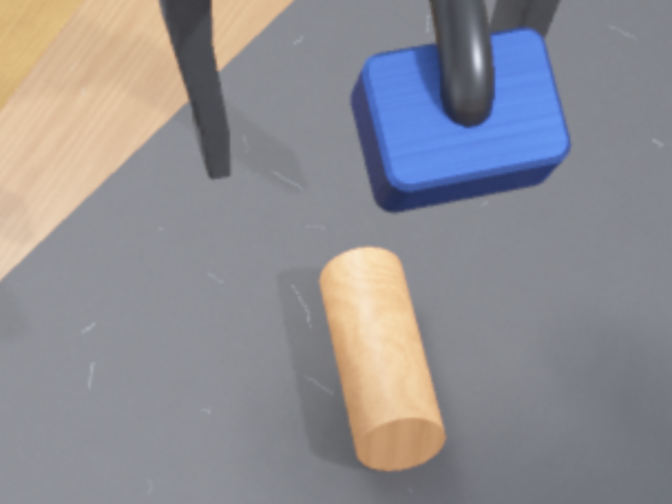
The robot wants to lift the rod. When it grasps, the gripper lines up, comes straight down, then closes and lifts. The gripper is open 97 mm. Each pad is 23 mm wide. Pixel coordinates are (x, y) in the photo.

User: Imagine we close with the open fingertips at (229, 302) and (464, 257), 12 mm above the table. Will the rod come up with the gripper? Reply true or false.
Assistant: true
